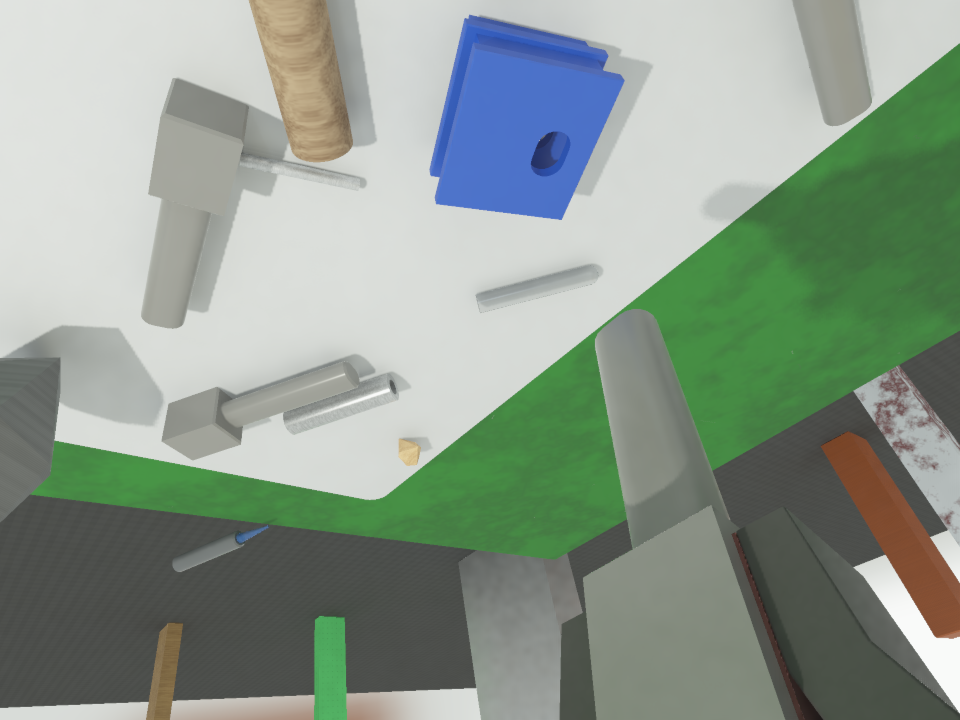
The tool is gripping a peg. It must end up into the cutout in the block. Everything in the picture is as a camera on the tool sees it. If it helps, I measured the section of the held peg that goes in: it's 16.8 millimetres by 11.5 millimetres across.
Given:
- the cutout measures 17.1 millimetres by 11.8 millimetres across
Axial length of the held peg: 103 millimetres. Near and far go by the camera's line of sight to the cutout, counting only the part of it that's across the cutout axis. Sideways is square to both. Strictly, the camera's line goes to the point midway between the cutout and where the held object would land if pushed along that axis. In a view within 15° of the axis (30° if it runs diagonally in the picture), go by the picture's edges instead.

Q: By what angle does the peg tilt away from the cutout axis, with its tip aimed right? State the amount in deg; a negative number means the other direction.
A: 4
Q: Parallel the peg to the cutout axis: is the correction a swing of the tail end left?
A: no
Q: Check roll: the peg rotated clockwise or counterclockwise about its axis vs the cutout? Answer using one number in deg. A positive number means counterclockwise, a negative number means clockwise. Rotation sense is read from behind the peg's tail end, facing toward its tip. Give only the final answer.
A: -28
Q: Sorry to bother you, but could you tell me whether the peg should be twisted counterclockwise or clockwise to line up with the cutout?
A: Counterclockwise
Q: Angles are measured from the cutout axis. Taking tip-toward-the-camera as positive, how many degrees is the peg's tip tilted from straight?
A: -21 degrees
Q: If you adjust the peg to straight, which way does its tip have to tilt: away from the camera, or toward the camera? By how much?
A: Toward the camera, 21 degrees
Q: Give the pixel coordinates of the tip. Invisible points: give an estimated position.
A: (625, 333)
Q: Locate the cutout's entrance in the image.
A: (550, 154)
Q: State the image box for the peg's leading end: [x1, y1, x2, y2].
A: [599, 311, 651, 354]
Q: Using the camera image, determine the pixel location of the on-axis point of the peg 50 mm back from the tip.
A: (664, 475)
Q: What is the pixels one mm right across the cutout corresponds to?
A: 3.1
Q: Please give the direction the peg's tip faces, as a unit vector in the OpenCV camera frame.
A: [0.06, -0.56, 0.83]
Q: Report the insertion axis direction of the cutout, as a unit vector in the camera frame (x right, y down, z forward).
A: [-0.16, -0.77, 0.61]
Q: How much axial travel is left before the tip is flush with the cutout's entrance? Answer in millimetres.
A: 81 mm
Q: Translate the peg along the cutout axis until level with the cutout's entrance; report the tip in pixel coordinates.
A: (550, 154)
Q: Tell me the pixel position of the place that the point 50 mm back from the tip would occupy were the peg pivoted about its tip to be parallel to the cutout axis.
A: (702, 517)
